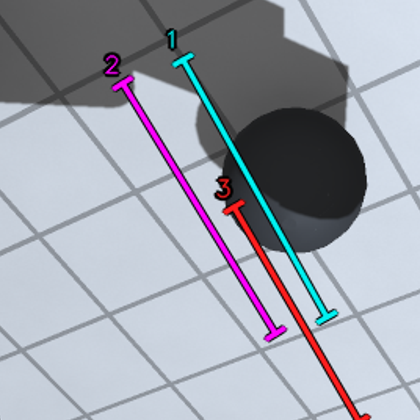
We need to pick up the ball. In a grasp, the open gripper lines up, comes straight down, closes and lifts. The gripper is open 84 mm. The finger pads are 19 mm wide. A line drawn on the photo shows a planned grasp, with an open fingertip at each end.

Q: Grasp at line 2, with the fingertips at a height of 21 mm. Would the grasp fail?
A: Yes.
